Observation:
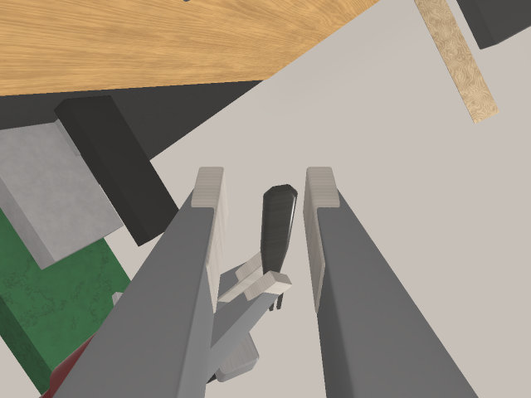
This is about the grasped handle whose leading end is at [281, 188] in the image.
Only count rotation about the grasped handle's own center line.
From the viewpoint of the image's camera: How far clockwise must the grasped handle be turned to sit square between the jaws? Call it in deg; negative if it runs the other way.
-11
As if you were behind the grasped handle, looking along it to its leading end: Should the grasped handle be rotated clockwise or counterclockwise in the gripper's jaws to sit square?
Clockwise
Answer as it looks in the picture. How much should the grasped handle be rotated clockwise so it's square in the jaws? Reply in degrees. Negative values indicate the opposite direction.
-11
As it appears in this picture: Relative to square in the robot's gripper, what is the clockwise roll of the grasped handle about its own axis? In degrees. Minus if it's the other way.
11
